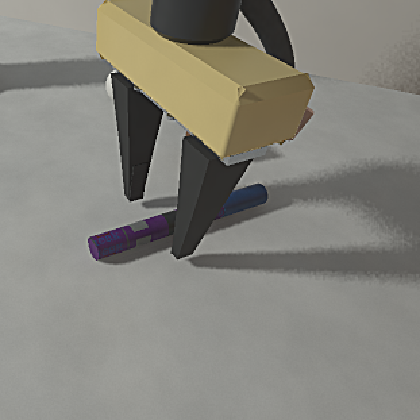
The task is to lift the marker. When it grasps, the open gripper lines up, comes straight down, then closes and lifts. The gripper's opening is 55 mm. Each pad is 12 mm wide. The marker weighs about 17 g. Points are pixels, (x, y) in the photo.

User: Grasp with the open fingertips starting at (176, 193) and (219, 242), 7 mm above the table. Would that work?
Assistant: Yes
